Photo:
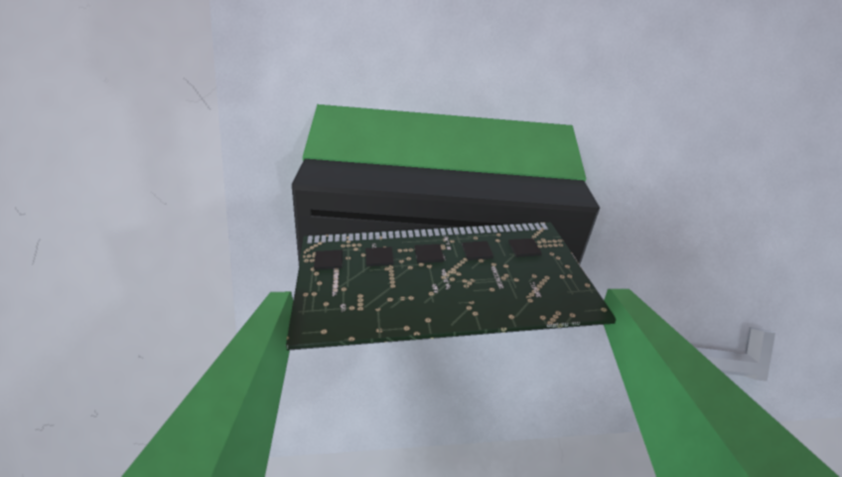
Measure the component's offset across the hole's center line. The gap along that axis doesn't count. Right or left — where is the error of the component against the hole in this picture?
Right
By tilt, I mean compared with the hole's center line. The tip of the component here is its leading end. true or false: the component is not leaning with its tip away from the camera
false
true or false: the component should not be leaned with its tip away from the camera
true
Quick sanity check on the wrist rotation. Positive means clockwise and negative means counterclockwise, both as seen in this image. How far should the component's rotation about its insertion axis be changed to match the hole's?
4°
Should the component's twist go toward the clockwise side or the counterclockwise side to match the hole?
clockwise
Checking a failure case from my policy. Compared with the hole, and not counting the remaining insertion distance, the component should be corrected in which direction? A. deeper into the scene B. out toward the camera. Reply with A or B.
A
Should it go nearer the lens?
No
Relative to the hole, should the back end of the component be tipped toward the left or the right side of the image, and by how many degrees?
Toward the left side, 8 degrees
